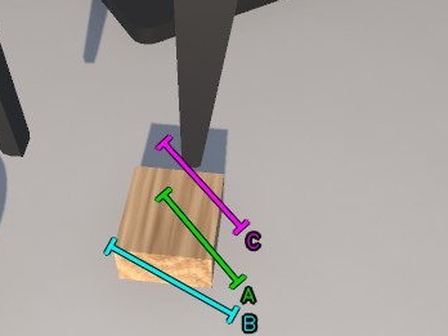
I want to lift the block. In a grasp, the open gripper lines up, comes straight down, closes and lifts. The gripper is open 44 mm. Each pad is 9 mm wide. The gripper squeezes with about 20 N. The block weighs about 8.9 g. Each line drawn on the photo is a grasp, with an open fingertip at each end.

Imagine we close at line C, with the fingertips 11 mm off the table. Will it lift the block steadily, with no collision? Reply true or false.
false
